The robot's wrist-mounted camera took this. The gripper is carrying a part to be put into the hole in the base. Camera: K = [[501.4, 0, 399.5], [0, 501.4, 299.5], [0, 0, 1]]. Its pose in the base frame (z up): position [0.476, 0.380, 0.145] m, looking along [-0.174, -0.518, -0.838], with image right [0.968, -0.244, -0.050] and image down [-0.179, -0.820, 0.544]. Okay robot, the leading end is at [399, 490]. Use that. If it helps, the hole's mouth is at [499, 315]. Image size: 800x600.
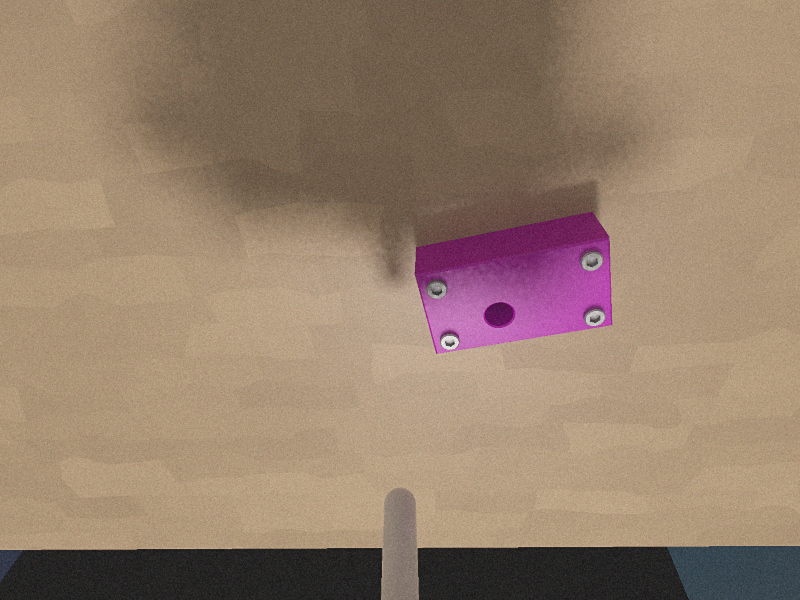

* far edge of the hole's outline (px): [499, 326]
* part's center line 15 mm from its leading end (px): [399, 545]
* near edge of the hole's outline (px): [499, 303]
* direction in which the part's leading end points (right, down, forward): [0.00, -0.59, 0.81]
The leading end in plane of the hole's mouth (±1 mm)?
no
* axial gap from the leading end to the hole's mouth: 42 mm
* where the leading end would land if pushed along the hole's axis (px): [406, 382]
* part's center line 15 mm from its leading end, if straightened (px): [396, 543]
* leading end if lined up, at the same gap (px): [520, 418]
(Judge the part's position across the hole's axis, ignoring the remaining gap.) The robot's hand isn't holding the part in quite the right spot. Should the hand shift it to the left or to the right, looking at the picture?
It should shift it to the right.
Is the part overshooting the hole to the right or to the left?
left
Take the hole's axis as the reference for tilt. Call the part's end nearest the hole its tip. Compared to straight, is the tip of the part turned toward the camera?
Yes
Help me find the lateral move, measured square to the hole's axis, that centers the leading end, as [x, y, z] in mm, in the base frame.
[34.3, 20.8, 0.0]
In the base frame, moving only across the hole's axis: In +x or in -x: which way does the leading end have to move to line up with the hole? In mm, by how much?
34 mm +x
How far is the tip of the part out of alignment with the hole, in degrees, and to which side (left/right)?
3 degrees, left
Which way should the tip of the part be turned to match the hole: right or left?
Right
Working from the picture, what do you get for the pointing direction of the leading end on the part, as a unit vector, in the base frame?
[-0.04, 0.06, -1.00]
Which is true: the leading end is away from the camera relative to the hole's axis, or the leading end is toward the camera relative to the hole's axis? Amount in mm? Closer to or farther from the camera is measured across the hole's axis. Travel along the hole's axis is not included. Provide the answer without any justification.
26 mm away
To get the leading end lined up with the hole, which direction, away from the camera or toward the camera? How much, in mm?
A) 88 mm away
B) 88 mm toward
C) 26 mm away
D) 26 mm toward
D
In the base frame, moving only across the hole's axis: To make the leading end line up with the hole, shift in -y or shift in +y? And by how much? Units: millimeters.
21 mm +y
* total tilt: 4°
